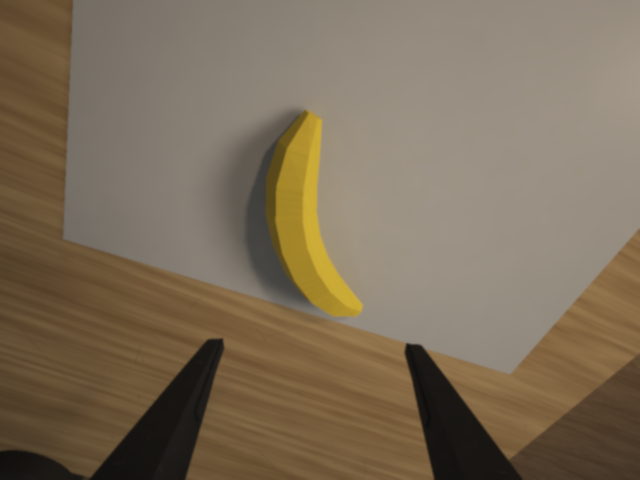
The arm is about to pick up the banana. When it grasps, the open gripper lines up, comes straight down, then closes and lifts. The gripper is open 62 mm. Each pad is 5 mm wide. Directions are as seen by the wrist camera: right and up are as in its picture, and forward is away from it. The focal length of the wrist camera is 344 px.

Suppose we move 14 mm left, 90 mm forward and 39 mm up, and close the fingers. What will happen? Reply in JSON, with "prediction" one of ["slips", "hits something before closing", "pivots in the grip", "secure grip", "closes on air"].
{"prediction": "secure grip"}

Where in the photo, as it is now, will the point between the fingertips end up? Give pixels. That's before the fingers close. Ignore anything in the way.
(292, 234)

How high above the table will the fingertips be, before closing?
10 mm

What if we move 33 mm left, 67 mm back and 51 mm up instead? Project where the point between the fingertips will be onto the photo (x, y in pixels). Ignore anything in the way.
(80, 137)

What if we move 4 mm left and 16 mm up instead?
(302, 299)

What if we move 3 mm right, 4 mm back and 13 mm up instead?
(323, 310)

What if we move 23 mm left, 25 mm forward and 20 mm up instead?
(259, 278)

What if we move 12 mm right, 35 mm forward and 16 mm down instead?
(342, 357)

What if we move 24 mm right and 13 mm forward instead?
(379, 335)

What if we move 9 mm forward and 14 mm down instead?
(315, 376)
